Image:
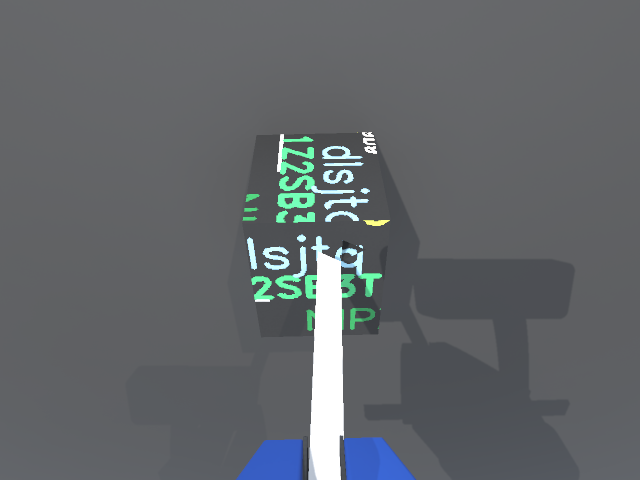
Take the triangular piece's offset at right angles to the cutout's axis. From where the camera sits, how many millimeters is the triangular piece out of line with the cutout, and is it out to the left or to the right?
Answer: 7.4 mm, to the left
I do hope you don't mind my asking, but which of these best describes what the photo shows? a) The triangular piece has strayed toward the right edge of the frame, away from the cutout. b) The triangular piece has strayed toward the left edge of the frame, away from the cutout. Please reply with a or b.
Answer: b
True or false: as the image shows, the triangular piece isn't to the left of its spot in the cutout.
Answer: False
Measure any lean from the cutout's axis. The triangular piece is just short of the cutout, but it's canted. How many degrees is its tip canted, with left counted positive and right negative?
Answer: -2°
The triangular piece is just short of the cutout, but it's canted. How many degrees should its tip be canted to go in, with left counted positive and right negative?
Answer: +2°
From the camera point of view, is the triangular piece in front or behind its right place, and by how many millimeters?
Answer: In front, 5.9 mm
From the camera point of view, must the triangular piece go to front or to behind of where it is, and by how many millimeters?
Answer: To behind, 5.9 mm
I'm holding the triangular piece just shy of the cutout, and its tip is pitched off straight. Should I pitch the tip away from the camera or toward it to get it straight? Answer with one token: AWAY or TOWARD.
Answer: TOWARD
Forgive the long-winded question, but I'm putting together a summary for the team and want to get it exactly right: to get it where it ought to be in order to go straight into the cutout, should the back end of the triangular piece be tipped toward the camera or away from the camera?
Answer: Away
